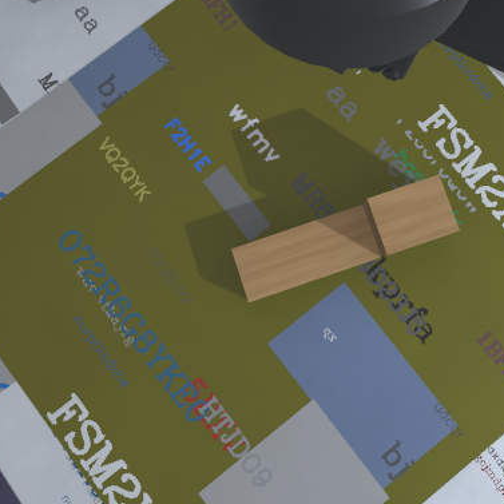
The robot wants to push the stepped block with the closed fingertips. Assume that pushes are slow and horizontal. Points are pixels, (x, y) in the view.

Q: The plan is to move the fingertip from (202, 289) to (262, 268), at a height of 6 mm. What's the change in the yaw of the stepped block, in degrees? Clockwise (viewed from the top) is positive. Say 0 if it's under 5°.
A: 0
